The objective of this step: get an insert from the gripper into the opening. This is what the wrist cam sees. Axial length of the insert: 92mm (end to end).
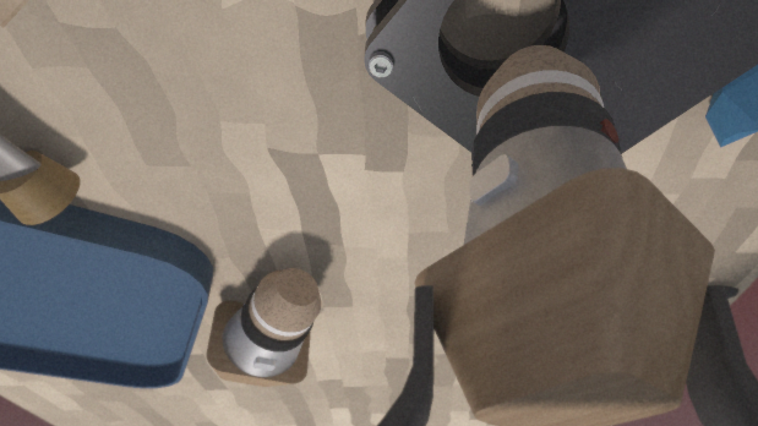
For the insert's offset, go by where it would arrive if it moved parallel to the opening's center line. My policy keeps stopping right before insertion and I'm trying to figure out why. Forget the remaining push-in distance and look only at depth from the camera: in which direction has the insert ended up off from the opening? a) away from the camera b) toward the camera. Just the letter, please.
a

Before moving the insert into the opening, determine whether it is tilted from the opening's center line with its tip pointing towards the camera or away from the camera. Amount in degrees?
Towards, 1 deg

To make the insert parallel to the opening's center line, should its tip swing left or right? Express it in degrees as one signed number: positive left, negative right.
3

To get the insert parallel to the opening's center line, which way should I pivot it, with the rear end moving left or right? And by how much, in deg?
Right, 3 deg

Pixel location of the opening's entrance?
(503, 41)

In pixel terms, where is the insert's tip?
(533, 81)

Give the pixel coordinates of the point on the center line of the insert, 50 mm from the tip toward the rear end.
(552, 230)

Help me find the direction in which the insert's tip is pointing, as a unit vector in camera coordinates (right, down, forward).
[0.00, -0.89, 0.46]

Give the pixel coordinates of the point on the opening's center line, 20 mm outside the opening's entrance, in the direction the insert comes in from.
(511, 88)

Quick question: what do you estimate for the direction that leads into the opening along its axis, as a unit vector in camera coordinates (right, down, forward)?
[-0.05, -0.87, 0.49]

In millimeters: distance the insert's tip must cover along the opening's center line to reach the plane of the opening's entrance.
12.9 mm

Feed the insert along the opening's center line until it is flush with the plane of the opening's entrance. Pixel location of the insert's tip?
(527, 51)

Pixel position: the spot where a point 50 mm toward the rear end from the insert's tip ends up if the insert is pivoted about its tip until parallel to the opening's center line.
(564, 225)

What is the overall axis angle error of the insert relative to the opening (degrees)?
3 deg
